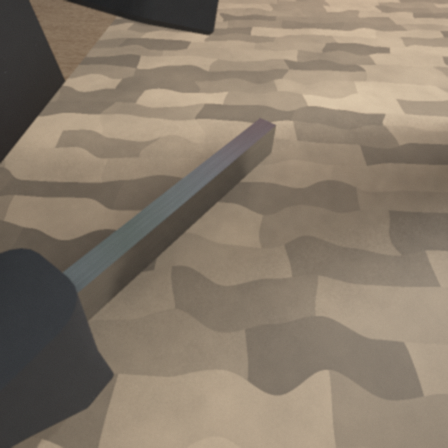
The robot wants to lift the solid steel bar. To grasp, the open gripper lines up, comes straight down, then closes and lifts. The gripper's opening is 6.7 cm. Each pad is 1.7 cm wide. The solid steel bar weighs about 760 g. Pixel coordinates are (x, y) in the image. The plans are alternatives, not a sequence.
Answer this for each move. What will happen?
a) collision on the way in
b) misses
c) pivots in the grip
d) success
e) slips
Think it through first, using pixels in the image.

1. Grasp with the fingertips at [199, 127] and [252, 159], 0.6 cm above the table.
Way in: a finger hits the solid steel bar at [262, 133].
Answer: a

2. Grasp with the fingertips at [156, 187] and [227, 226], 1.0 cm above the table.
Way in: clear.
The fingers overlap it by 1.9 cm from their tips.
Width at the pads: 1.7 cm
Once gripped, the pads press on it head-on.
Weight: about 760 g
Center of mass: [188, 201], 0.0 cm horizontally from the middle of where it's gripped
The pads can hold that.
Answer: d

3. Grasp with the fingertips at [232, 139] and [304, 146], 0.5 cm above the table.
Way in: clear.
The fingers overlap it by 2.5 cm from their tips.
They meet a corner or a slope.
That's too steep for friction to hold.
Answer: e
